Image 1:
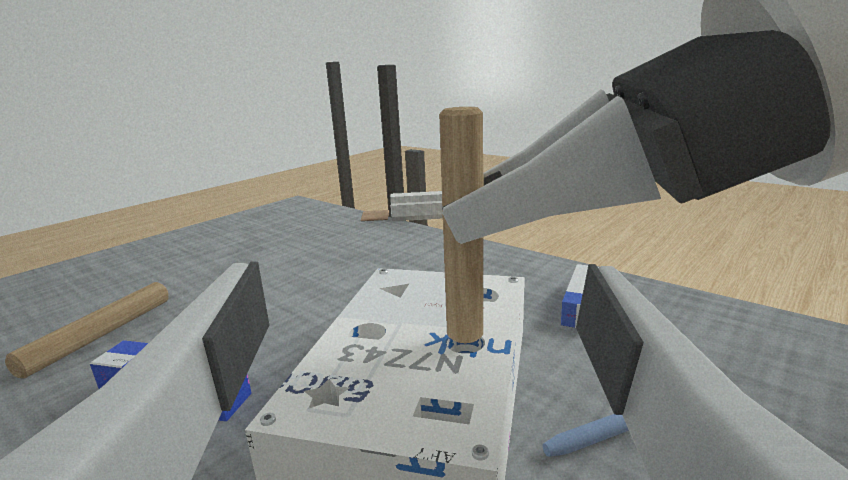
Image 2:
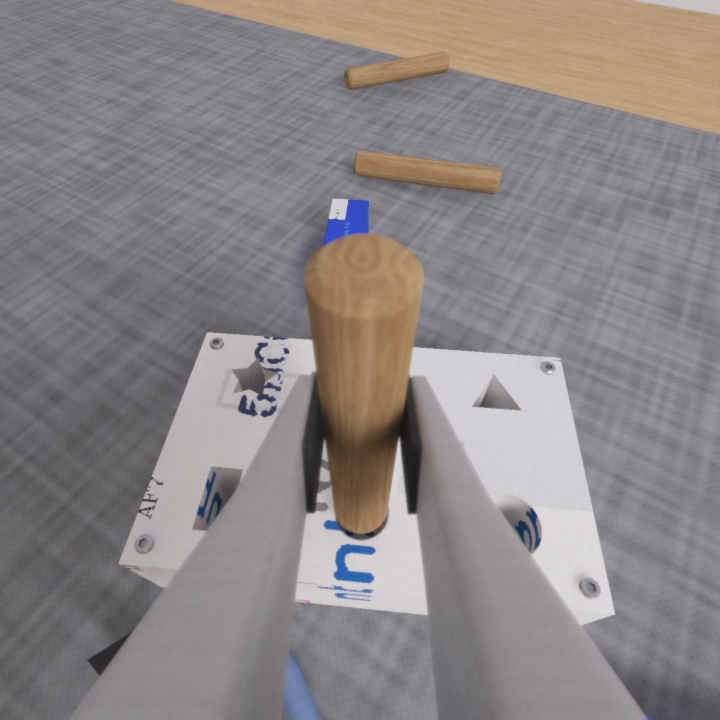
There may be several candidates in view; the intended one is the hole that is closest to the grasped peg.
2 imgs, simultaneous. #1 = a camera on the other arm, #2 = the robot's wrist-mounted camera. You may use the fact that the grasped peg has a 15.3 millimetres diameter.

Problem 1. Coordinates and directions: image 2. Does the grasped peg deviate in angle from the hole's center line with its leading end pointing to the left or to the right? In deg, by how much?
0°

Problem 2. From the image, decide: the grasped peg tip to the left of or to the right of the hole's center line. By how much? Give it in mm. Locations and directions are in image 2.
0.0 mm
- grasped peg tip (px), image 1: [465, 335]
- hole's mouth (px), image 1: [465, 342]
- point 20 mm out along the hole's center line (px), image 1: [464, 299]
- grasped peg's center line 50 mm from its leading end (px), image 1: [463, 221]
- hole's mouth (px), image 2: [361, 511]
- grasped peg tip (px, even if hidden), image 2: [361, 507]
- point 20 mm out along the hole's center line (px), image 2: [361, 486]
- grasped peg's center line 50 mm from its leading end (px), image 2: [362, 423]
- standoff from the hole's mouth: 3.4 mm
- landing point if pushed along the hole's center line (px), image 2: [360, 511]
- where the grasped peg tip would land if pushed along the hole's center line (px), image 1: [465, 342]
